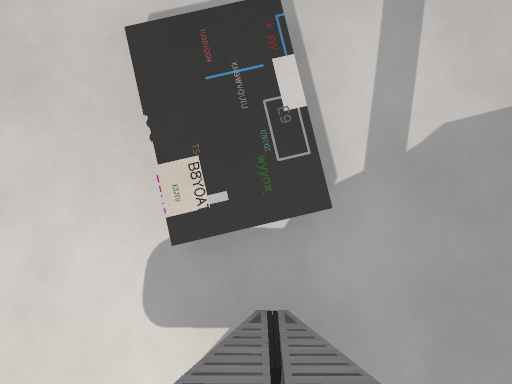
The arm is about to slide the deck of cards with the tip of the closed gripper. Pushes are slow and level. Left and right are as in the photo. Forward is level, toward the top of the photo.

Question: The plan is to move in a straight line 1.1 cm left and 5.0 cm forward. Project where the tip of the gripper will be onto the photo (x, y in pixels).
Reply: (246, 204)

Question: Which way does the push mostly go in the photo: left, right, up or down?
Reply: up

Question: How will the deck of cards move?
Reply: It slides along with almost no turn.
